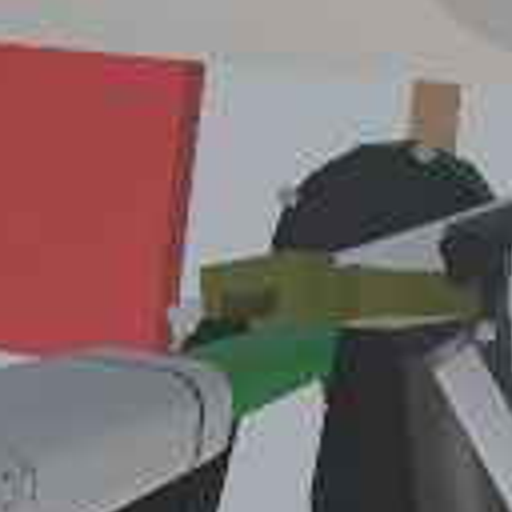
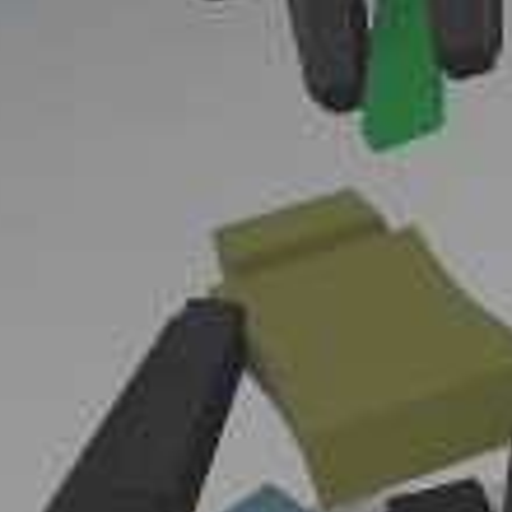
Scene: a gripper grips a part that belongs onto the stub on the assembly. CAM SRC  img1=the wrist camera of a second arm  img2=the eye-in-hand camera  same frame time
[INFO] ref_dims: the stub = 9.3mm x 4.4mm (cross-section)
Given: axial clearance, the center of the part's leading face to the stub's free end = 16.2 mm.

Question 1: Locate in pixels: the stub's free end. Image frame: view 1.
(320, 342)
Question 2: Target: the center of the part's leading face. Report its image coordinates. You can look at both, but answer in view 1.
(249, 302)
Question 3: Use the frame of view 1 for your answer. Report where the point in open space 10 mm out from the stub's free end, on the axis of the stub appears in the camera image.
(336, 336)
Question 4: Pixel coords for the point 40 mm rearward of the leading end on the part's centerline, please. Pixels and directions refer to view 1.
(405, 301)
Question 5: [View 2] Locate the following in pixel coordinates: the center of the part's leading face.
(294, 255)
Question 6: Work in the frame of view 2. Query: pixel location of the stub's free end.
(402, 125)
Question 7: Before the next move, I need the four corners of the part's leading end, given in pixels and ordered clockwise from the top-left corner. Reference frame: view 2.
(209, 228), (356, 184), (377, 280), (233, 325)
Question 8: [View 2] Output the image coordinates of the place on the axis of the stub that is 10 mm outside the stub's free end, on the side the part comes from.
(400, 167)
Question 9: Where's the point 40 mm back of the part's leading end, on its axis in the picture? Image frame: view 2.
(424, 416)
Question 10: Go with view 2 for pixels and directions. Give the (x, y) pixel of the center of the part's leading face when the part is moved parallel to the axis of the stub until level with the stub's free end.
(306, 183)
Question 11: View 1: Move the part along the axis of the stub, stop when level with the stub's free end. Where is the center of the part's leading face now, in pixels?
(215, 308)
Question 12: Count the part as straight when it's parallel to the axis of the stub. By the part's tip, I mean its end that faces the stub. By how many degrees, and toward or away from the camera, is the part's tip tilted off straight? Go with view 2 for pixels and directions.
12.2 degrees, away from the camera.
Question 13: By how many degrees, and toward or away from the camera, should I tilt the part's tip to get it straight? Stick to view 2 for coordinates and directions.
12.2 degrees, toward the camera.
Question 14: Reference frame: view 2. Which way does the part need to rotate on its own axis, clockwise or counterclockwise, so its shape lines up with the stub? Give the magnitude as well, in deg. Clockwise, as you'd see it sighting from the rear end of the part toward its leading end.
Counterclockwise, 15.1°
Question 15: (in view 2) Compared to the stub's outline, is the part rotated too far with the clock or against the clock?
with
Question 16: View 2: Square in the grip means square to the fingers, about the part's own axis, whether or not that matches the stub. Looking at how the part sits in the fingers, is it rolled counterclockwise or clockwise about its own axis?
Counterclockwise
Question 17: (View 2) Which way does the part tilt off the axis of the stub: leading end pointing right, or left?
Left
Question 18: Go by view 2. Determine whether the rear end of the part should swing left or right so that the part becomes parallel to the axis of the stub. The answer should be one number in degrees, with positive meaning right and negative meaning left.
-19.9
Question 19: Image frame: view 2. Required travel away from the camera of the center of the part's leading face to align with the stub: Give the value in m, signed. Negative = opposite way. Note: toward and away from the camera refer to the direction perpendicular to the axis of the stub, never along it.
-0.0090
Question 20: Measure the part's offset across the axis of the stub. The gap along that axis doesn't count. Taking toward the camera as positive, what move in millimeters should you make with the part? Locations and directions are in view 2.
9.0 mm
